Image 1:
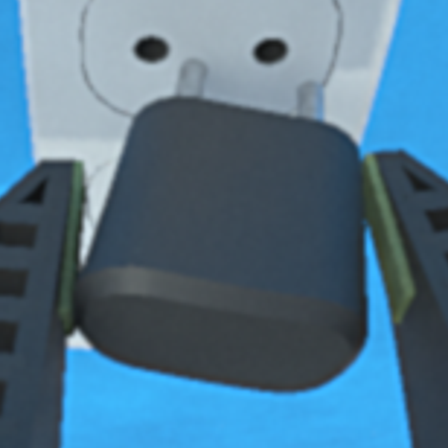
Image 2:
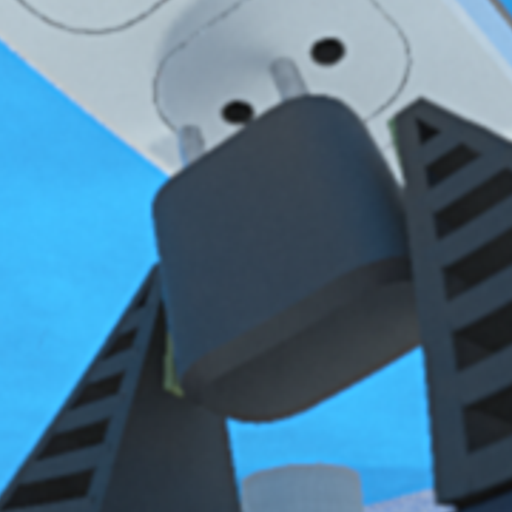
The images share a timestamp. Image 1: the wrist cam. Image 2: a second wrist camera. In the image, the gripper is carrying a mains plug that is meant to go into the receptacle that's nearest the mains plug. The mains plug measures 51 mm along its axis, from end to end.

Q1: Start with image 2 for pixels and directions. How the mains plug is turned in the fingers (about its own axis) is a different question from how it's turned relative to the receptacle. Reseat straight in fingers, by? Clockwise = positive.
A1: -8°
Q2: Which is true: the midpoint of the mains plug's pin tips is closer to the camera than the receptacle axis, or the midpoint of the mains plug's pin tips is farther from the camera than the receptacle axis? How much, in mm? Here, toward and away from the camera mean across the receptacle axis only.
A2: 1 mm farther
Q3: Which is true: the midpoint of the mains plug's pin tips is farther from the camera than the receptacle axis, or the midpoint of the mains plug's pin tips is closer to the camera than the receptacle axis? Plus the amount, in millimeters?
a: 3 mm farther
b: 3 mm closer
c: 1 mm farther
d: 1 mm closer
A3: c
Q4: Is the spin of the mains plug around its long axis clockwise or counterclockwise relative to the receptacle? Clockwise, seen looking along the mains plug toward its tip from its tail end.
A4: Clockwise
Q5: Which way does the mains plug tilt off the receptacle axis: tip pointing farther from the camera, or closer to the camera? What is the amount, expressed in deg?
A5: 3° farther
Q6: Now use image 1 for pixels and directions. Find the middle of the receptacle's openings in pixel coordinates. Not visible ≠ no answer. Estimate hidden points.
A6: (211, 51)
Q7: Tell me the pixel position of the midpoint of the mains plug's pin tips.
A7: (252, 78)
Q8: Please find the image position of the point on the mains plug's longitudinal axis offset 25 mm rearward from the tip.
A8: (238, 188)
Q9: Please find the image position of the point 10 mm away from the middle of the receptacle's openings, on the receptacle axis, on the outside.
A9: (215, 94)
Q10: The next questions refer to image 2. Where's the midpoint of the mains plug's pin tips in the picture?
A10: (234, 100)
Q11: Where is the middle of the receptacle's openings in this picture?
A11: (281, 83)
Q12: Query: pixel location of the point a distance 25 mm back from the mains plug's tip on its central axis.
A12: (271, 206)
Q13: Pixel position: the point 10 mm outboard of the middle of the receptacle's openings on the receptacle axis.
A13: (285, 124)
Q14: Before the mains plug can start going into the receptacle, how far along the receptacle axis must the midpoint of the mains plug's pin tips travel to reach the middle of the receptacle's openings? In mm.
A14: 2 mm
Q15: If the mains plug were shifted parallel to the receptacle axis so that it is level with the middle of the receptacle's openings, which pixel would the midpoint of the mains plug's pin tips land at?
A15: (234, 91)
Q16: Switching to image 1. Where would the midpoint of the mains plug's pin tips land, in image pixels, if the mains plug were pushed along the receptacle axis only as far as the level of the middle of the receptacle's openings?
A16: (251, 69)
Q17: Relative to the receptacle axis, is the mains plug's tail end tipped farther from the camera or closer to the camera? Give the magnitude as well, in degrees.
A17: 7° closer
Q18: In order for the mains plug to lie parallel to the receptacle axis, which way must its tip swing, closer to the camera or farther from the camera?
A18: Closer
